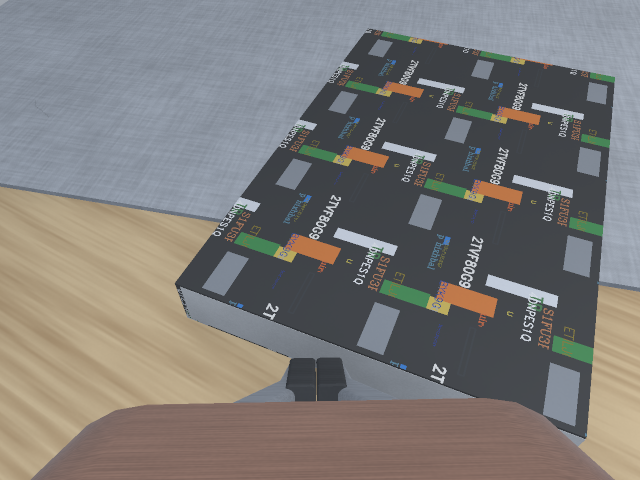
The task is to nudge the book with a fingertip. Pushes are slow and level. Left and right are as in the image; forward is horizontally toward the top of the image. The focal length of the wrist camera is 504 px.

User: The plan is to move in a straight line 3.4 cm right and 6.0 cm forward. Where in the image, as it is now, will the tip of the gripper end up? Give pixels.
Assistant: (401, 252)

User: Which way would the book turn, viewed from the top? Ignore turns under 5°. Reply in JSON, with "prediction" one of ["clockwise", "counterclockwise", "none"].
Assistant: {"prediction": "none"}

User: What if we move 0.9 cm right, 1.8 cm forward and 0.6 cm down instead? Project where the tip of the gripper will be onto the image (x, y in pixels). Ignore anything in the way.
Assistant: (340, 353)
